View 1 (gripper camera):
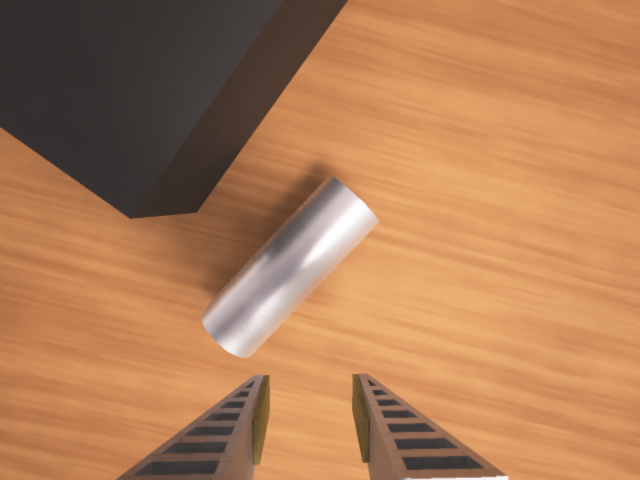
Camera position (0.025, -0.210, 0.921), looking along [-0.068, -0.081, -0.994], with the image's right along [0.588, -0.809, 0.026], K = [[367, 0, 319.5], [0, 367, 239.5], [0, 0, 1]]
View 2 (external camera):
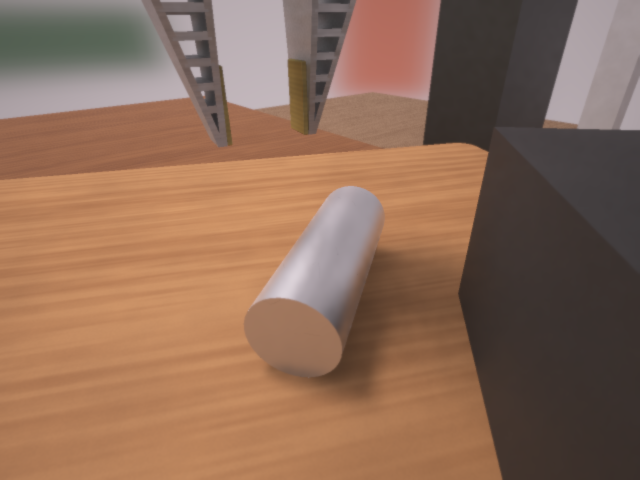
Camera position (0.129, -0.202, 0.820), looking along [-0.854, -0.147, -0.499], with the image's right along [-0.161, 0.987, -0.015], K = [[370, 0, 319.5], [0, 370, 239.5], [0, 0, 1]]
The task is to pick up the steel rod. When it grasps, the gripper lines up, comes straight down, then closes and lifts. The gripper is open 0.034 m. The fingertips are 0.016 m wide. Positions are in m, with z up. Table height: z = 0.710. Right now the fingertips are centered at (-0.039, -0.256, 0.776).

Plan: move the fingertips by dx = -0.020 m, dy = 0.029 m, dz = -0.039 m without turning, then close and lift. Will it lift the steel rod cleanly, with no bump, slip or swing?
No
